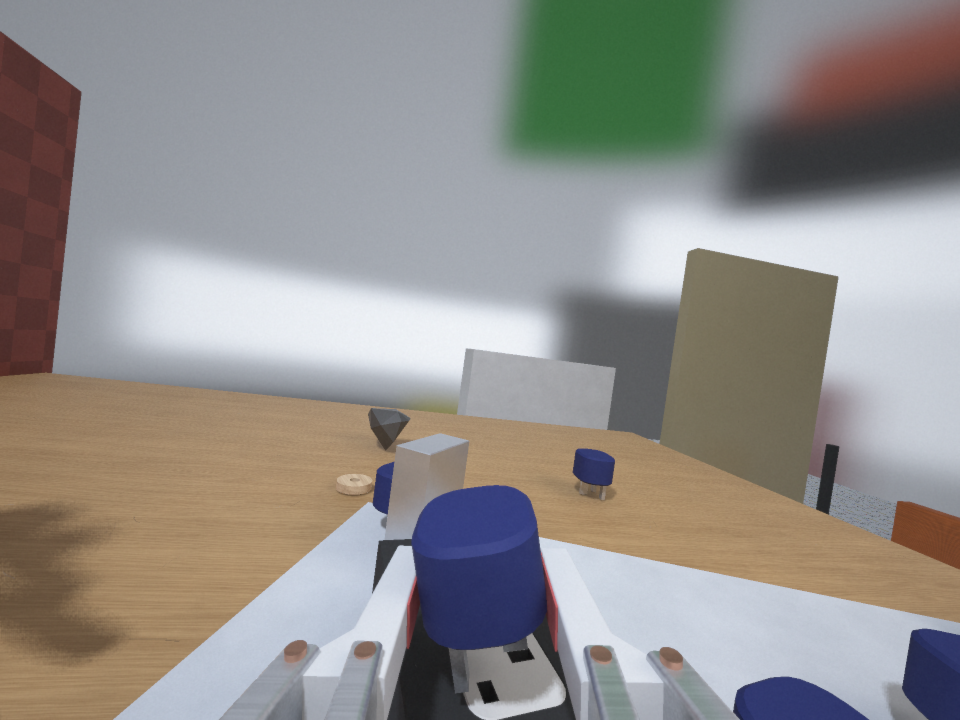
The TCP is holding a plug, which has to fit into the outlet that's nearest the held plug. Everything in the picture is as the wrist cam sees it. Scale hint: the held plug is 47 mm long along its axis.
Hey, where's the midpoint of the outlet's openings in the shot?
(501, 658)
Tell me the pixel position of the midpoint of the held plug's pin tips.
(492, 649)
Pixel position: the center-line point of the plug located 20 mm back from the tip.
(484, 591)
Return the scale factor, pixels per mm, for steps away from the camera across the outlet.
2.3
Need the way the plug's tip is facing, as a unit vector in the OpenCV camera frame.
[0.13, 0.99, 0.05]
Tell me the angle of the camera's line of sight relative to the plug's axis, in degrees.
49
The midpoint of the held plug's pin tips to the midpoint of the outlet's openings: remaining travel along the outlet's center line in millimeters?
9.5 mm
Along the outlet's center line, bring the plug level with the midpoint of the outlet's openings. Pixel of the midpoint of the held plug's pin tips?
(489, 677)
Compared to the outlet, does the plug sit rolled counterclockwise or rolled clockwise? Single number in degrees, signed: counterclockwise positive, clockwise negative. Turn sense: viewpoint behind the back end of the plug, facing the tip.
-20
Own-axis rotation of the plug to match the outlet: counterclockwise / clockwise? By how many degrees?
20° counterclockwise
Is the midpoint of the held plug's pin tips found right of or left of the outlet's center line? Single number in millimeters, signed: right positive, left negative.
-3.3
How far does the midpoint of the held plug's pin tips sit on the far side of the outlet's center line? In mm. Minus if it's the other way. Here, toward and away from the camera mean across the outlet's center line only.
-9.1
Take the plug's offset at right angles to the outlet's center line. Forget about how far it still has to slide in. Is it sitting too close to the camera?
Yes
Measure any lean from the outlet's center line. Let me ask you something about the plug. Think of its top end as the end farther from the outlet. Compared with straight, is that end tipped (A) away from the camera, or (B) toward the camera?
B
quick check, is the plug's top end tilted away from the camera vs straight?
no
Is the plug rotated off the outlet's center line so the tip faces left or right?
Right
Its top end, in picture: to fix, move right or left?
right
